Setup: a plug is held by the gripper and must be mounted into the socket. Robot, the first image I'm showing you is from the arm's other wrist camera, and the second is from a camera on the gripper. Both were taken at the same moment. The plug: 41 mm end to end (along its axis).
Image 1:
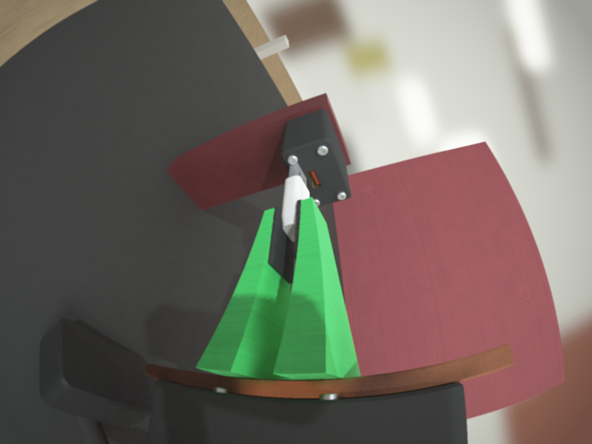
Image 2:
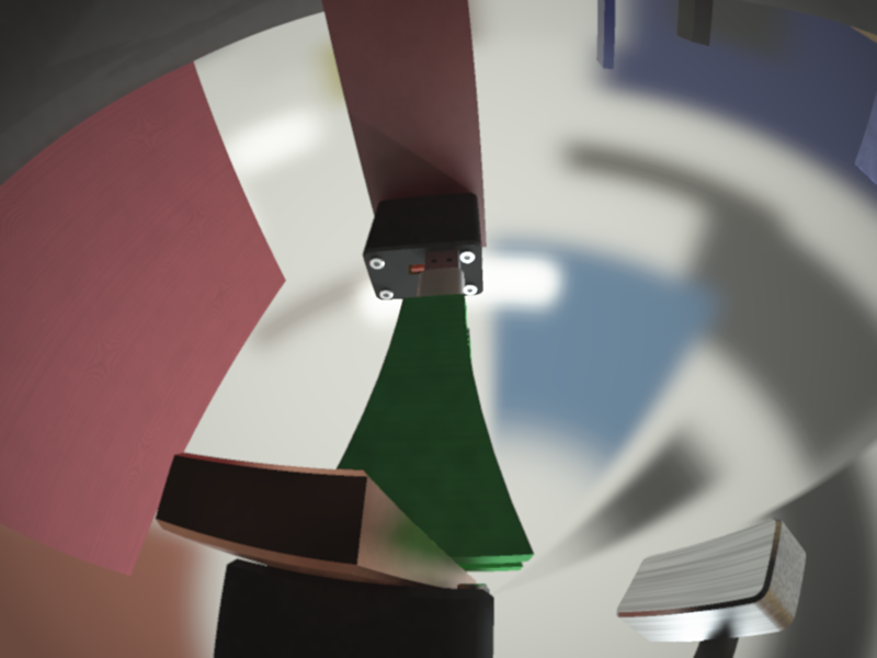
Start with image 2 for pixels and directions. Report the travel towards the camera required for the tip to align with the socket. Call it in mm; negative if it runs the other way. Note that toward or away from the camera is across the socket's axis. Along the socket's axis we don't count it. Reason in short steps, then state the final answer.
Image 2: tip at [443, 255], socket at [423, 268]
Image 1: tip at [298, 171], socket at [313, 179]
Let g be the gap along the axis, d the offset away from image 2's camera, and s the offset to the right in image 2
s ≈ 6.6 mm
In image 2 it looks -5.6 mm out along the axis: 0.65 g + 0.76 d - 0.03 s = -5.6
In image 1 it looks -8.2 mm across the axis (right is positive): 0.99 d - 0.16 s = -8.2
Solving: g = 0.1 mm, d = -7.2 mm
So: -7.2

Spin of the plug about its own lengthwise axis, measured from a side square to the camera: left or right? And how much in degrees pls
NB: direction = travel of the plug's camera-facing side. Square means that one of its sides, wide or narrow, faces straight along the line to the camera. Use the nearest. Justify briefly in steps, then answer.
Across its tip, its midline runs from [426, 256] to [459, 254]
Square to the camera, that would run from [426, 254] to [459, 256]
So it's rolled about 10° left
So: left, 10 degrees

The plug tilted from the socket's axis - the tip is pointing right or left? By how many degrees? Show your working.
Tip at [443, 255]
10 mm back along its center line: [442, 273]
If it were straight, that would be at [442, 273]
The difference has a component of 0.0 px left
At about 2.94 px/mm, that's 0.0 / 2.94 = 0.0 mm
Its rear end leans asin(0.0 / 10) = 0° that way
So: 0 degrees

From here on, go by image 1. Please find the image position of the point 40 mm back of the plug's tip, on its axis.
[295, 230]

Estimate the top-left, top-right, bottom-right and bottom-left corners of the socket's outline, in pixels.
[305, 172], [313, 169], [321, 185], [313, 188]

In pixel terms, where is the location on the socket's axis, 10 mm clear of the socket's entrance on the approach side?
[314, 191]

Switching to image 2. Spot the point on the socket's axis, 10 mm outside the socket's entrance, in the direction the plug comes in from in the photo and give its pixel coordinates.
[421, 287]

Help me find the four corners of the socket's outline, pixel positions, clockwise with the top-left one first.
[406, 265], [439, 262], [440, 272], [408, 274]

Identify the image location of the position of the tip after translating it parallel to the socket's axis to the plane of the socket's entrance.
[443, 255]

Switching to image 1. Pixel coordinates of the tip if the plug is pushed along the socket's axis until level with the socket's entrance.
[298, 171]

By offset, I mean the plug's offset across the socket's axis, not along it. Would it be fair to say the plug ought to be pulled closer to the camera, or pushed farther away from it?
pushed

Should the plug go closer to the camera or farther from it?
Farther

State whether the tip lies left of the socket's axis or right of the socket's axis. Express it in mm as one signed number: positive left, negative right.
8.5
